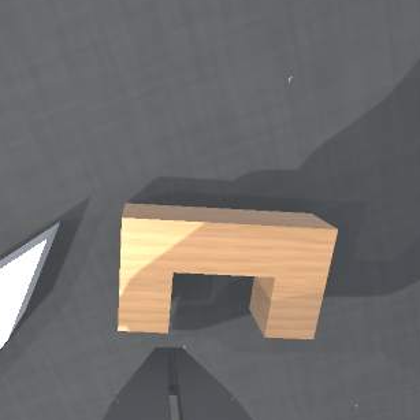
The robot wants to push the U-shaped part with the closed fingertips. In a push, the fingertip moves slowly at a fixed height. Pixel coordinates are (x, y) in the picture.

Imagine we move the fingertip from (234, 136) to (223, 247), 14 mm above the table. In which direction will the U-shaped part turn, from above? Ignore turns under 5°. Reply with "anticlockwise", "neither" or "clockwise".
neither
